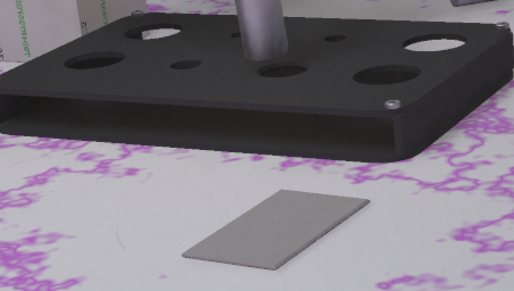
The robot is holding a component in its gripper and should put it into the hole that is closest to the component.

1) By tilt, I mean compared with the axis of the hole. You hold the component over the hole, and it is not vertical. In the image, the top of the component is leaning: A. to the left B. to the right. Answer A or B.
A
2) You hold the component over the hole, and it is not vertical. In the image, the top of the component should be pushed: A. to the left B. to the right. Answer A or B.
B
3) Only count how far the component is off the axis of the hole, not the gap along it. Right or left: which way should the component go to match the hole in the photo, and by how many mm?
Right, 5.5 mm
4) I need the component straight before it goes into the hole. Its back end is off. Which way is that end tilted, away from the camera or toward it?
Toward the camera.
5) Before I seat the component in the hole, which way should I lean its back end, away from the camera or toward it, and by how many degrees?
Away from the camera, by 4 degrees.
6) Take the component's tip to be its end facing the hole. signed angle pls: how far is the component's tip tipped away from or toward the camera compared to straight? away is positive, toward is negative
+4°
